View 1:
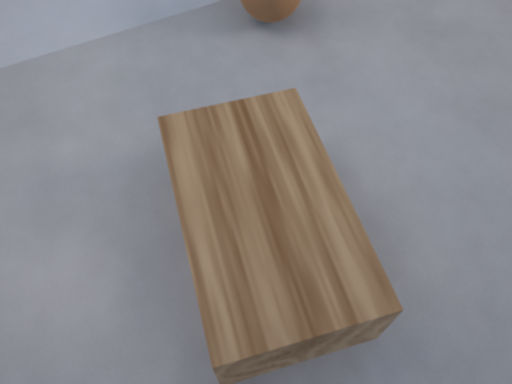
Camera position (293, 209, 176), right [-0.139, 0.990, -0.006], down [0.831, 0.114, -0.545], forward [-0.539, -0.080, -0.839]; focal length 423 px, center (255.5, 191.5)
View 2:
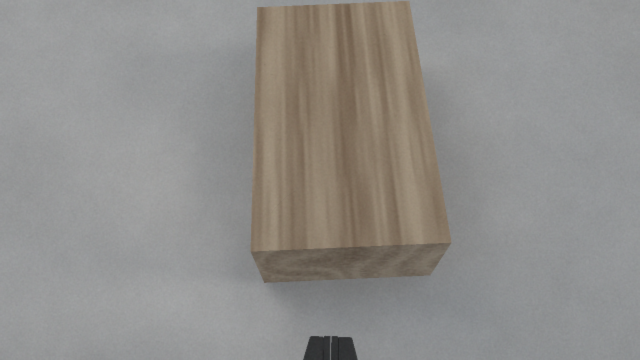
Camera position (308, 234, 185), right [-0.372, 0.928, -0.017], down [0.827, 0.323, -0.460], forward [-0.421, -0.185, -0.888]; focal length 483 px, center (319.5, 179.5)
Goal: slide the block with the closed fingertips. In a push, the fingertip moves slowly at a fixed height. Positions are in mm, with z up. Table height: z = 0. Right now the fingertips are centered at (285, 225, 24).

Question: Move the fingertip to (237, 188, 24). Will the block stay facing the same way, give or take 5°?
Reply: No.
